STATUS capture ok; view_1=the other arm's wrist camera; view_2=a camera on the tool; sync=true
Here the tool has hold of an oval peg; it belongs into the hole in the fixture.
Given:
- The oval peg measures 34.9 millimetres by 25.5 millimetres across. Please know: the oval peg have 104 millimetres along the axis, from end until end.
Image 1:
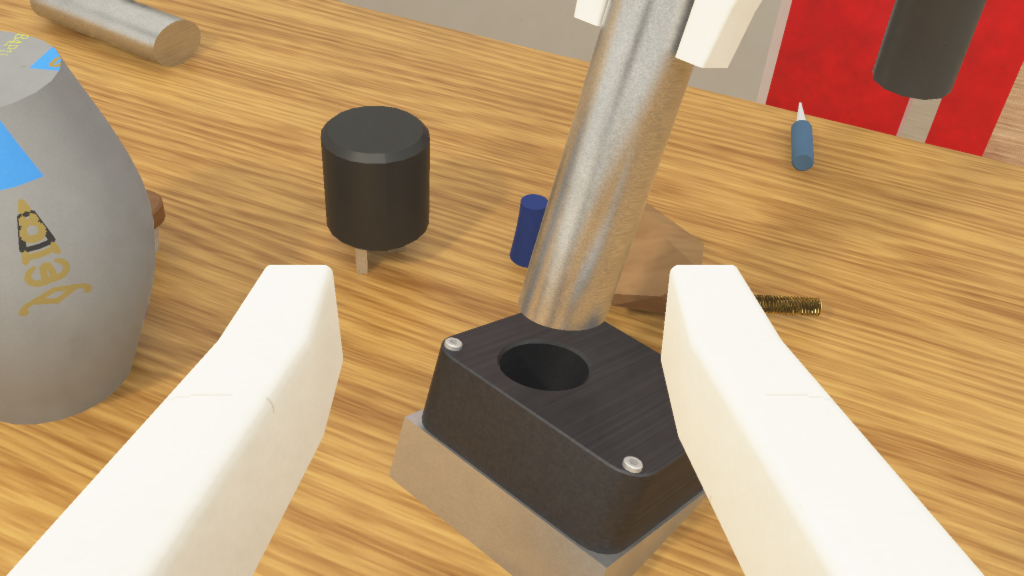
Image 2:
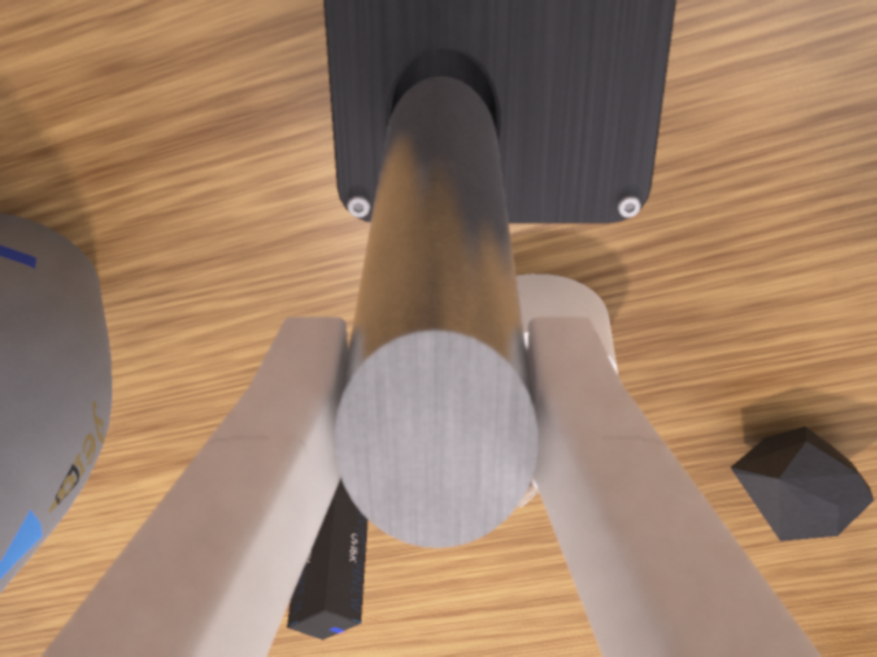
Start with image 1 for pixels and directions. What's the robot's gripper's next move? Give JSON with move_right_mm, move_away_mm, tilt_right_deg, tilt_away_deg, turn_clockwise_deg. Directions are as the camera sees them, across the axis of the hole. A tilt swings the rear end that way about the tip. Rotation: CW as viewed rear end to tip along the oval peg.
{"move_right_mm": 0.4, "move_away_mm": -0.2, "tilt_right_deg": 0, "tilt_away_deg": 0, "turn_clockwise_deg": 0}
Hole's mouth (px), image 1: (545, 363)
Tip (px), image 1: (562, 307)
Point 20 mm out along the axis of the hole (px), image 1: (563, 310)
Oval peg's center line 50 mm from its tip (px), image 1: (611, 159)
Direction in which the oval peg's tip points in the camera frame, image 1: [-0.26, 0.87, 0.41]
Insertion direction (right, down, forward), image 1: [-0.26, 0.87, 0.41]
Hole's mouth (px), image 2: (443, 123)
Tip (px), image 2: (441, 153)
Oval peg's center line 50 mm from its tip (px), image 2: (439, 253)
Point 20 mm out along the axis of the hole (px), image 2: (443, 152)
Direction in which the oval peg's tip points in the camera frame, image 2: [0.00, -0.53, 0.84]
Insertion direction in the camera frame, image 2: [0.00, -0.53, 0.85]
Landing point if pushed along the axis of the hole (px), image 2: (441, 123)
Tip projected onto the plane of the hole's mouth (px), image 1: (544, 363)
